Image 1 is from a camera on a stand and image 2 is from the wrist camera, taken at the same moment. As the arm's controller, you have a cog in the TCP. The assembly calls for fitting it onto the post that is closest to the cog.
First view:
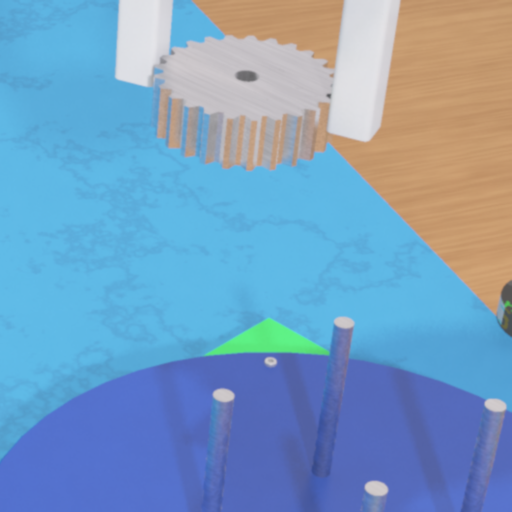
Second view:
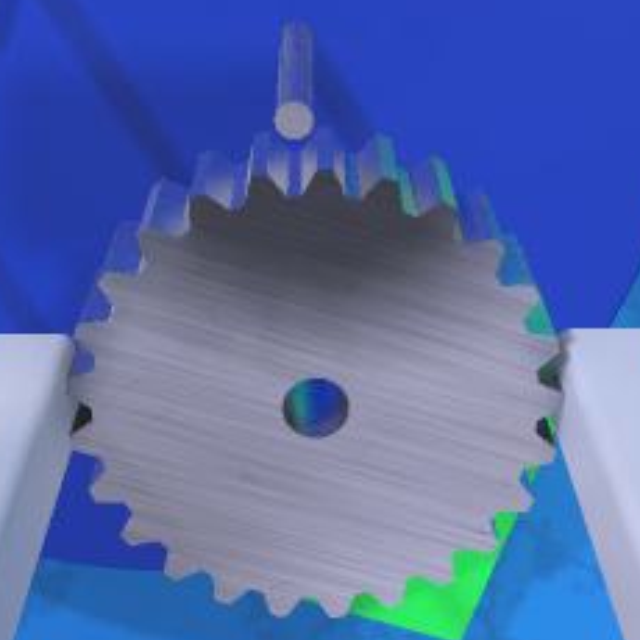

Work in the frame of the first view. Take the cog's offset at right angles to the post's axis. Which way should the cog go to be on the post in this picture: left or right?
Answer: right
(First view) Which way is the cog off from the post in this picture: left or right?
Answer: left
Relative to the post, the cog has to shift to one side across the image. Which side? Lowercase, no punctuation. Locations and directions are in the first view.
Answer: right
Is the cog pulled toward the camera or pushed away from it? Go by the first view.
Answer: pushed
